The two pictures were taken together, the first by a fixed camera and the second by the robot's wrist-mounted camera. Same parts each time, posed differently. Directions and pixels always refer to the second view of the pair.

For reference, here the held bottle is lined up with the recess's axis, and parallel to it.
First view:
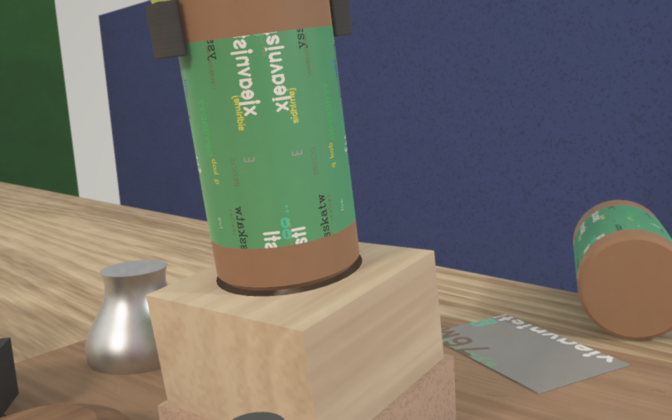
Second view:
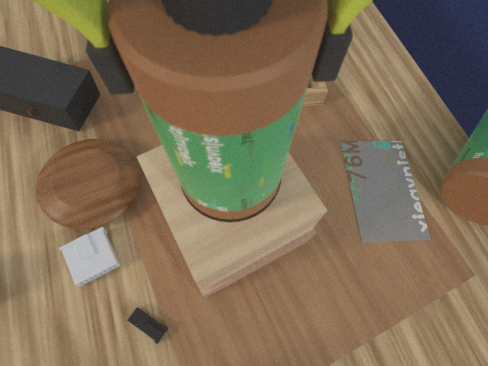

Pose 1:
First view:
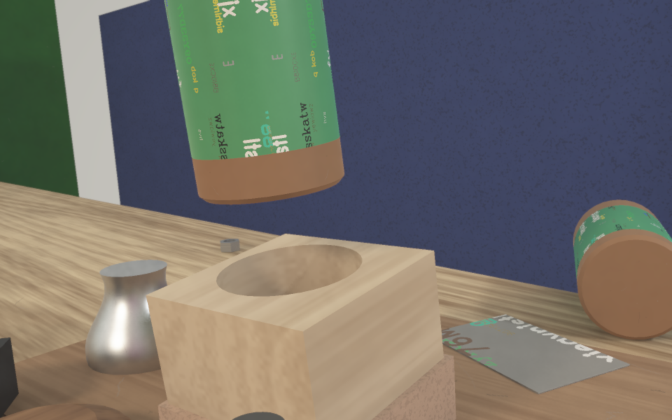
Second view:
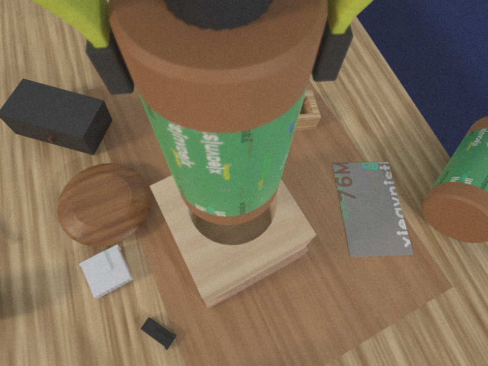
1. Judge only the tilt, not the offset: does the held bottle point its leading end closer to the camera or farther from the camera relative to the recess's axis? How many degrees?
closer, 2°
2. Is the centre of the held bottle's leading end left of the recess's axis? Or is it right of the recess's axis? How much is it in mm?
left, 1.0 mm
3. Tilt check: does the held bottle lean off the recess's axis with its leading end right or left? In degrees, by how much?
left, 1°
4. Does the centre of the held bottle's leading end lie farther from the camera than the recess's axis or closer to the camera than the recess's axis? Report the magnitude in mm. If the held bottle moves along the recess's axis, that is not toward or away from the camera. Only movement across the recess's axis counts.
farther, 2.5 mm
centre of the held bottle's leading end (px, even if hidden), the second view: [228, 177]
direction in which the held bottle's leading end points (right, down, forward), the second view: [-0.02, 0.41, 0.91]

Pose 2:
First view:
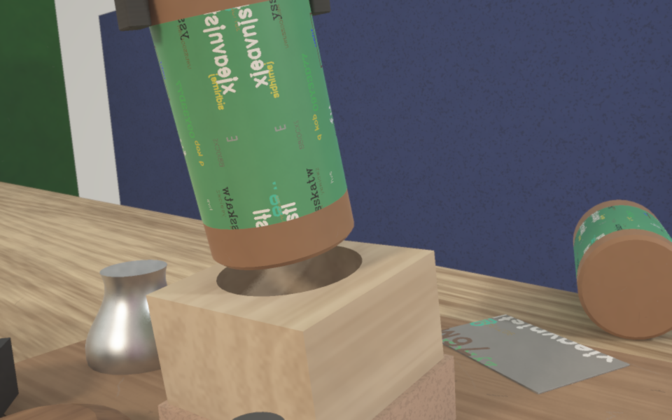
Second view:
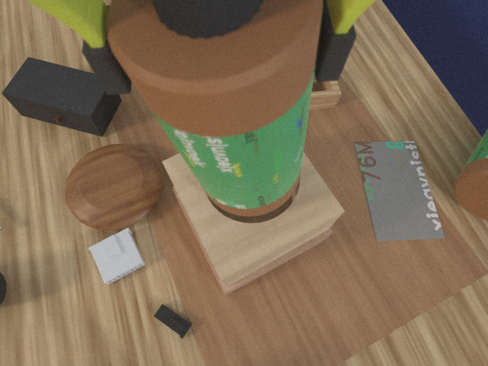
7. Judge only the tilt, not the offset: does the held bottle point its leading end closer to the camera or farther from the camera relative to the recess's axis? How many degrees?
farther, 1°
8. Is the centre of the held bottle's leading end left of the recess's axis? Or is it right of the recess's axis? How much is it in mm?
left, 0.7 mm
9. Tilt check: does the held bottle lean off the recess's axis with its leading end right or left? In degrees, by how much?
right, 5°
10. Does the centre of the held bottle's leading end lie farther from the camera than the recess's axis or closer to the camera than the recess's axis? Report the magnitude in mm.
closer, 0.3 mm
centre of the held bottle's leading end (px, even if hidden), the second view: [250, 169]
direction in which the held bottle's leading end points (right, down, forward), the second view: [0.11, 0.36, 0.93]

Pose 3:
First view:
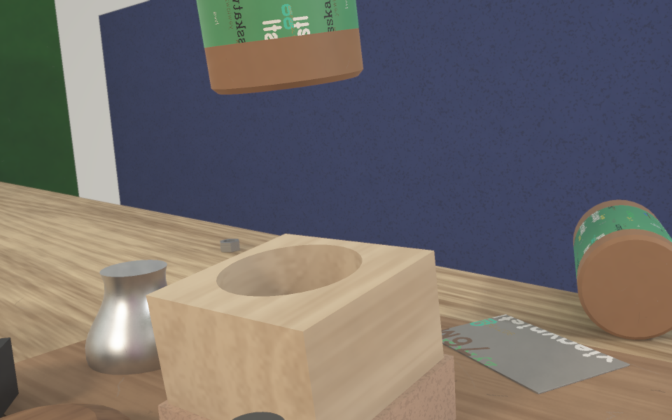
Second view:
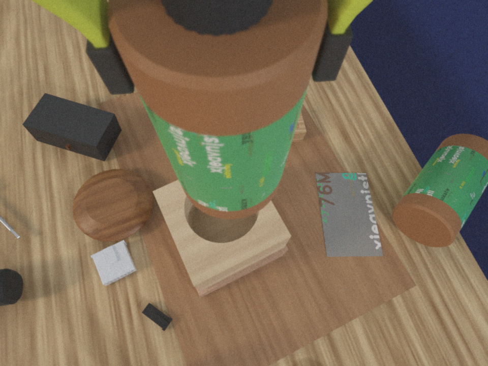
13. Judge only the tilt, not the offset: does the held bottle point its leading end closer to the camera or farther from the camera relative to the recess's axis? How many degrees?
0°
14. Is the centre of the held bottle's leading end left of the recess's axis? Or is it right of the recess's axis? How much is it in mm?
right, 8.1 mm
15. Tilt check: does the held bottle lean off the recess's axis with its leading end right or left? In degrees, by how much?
0°
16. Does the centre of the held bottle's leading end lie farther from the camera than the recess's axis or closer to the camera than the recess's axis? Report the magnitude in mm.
closer, 4.2 mm
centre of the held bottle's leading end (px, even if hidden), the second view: [230, 172]
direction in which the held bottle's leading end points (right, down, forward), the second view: [-0.01, 0.37, 0.93]
